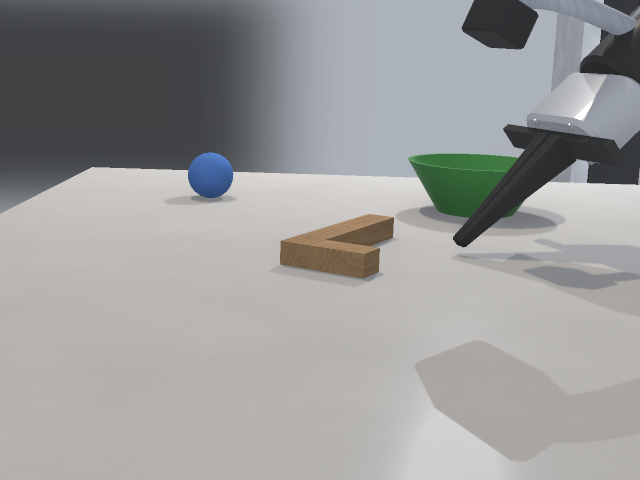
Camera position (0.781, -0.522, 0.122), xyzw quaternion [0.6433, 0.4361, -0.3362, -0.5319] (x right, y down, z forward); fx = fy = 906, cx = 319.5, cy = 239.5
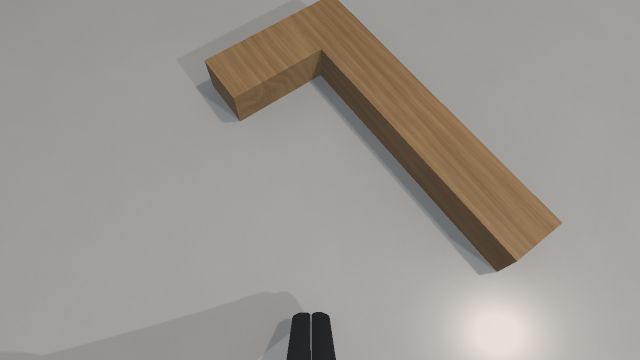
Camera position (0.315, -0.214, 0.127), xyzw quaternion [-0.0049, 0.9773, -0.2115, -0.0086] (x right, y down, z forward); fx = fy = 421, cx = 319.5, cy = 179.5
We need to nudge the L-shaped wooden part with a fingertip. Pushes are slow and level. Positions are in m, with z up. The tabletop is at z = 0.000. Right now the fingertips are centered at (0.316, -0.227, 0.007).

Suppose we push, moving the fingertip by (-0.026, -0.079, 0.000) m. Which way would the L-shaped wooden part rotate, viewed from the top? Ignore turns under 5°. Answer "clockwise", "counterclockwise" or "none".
counterclockwise

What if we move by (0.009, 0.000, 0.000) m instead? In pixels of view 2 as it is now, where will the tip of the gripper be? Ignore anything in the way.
(279, 319)
